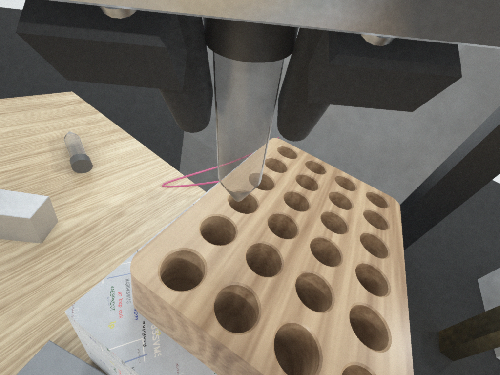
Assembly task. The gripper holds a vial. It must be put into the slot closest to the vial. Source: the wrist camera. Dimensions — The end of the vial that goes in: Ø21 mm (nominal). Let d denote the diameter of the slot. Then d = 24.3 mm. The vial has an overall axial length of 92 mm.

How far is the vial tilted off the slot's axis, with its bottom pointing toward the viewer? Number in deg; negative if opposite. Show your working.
If it were straight, the vial would be seen about 48° from end-on
It's seen about 35° from end-on
Its top leans 48 - 35 = 13° toward the viewer, so its bottom points away from the viewer
Answer: -13

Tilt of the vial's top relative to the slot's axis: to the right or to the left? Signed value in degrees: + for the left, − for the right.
9

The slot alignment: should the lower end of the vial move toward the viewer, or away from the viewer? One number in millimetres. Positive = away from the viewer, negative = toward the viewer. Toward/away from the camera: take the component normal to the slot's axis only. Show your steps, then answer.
Bottom at (238, 197), slot at (218, 228)
Gap along the axis ≈ 38.4 mm
Pushed straight in, it lands at (223, 239)
Its miss has a component of 8.2 px toward the viewer
Scale that way ≈ 1.22 px/mm
Offset = 8.2 / 1.22 = 6.7 mm
Answer: 6.7
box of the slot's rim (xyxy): [200, 215, 236, 244]
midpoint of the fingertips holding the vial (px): (244, 110)
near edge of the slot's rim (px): (213, 243)
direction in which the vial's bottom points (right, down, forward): [-0.08, 0.60, 0.79]
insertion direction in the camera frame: [-0.28, 0.73, 0.63]
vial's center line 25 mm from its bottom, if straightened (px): (251, 160)
